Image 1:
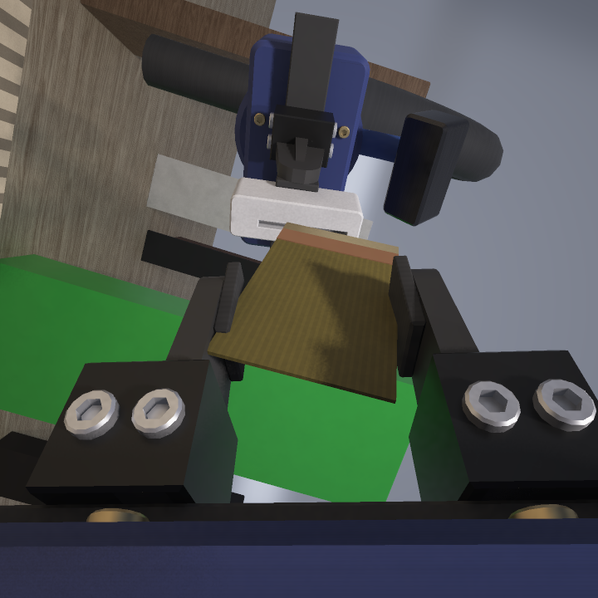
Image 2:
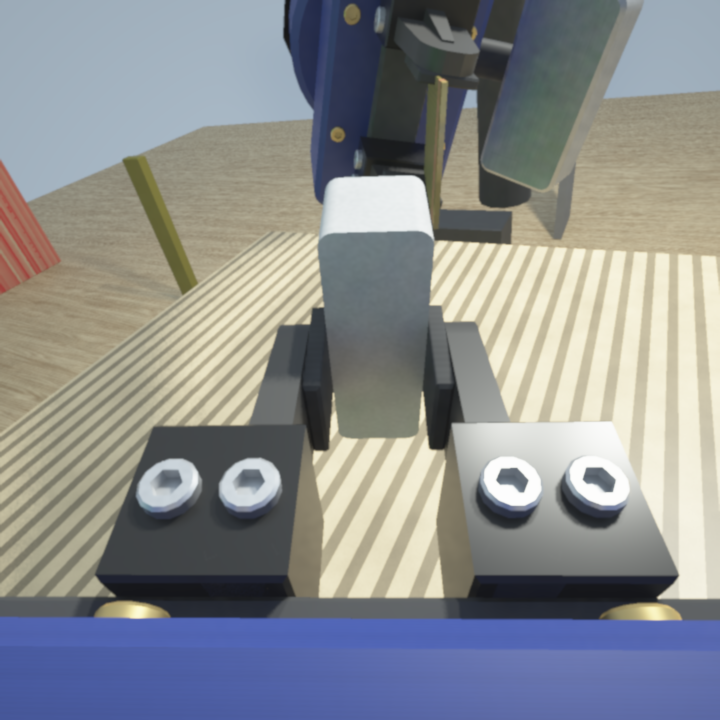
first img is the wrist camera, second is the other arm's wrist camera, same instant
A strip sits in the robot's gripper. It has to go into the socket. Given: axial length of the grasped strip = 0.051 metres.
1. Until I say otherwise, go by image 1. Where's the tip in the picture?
(341, 236)
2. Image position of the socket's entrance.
(302, 229)
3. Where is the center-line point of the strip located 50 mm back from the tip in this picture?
(299, 372)
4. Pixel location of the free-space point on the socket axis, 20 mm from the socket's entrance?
(301, 261)
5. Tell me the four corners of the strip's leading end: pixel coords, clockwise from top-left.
(287, 222), (398, 246), (397, 250), (286, 226)
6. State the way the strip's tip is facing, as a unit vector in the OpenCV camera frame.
[0.21, -0.53, 0.82]
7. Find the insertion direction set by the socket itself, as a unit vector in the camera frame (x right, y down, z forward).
[0.02, -0.60, 0.80]
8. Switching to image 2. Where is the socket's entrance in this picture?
(367, 282)
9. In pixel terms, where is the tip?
(440, 161)
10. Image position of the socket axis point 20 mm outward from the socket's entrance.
(367, 224)
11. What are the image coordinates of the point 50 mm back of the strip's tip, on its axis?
(427, 127)
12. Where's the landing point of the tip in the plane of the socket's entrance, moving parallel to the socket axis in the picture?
(459, 239)
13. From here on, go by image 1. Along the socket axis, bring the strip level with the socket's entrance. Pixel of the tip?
(334, 189)
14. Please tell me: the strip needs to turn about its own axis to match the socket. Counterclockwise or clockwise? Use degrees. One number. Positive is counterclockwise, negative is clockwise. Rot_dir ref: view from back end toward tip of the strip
0
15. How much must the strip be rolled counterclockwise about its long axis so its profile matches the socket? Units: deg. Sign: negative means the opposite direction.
0
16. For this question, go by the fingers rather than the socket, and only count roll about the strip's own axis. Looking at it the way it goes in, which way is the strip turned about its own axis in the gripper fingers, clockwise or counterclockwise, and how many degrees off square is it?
11° clockwise
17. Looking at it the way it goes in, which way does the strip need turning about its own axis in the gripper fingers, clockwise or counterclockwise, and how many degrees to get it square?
11° counterclockwise
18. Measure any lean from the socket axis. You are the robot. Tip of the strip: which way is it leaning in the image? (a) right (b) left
a
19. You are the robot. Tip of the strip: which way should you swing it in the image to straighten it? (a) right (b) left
b
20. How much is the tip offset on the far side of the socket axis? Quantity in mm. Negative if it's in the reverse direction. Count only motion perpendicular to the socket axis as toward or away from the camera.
-13.1
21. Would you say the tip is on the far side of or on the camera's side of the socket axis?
Camera's side
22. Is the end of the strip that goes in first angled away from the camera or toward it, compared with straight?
away
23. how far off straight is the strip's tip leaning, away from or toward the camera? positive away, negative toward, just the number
+5°
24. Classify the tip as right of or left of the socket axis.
Right
